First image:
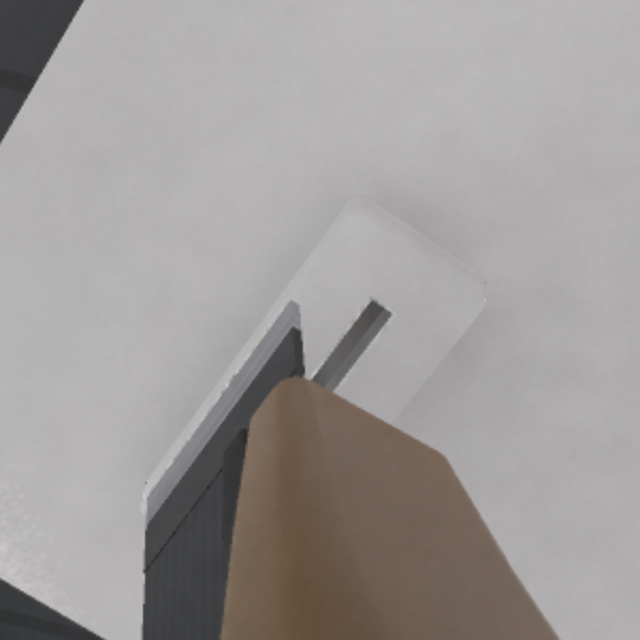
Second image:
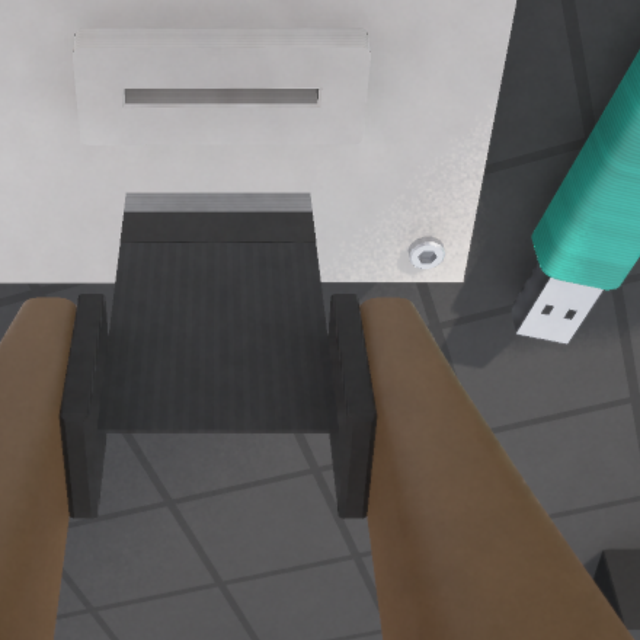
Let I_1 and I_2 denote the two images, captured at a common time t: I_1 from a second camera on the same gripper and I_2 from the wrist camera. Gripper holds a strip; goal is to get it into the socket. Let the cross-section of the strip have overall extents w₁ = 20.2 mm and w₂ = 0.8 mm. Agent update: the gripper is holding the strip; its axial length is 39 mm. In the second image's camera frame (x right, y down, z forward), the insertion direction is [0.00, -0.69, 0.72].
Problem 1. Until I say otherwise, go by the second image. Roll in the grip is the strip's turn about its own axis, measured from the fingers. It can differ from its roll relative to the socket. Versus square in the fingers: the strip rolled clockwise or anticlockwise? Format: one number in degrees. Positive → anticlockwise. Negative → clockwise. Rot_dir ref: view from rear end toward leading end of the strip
0.0

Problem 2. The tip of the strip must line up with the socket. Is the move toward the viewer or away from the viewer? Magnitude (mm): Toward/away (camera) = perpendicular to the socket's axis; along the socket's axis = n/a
toward, 7 mm

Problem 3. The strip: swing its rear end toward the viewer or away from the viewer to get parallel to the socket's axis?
away
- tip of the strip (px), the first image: x=220, y=404
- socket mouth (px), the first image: x=304, y=409
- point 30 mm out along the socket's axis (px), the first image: x=271, y=614
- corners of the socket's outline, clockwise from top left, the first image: x=371, y=301, x=393, y=315, x=243, y=510, x=222, y=497
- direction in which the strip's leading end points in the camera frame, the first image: [0.00, -0.59, 0.81]
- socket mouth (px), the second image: x=221, y=97
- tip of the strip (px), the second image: x=218, y=195
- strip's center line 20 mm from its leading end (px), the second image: x=218, y=300
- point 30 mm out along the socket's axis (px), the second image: x=223, y=279
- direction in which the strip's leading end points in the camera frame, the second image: [0.00, -0.59, 0.81]
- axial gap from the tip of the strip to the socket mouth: 8 mm
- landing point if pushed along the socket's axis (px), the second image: x=217, y=151
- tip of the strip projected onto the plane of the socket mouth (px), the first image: x=232, y=358

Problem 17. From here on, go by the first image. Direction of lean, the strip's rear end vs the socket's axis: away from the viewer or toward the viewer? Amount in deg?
away, 2.9°

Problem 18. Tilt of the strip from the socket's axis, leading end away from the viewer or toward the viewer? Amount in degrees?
toward, 2.9°

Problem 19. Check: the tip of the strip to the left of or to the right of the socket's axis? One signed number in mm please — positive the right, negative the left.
-6

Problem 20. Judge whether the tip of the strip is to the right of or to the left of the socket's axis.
left
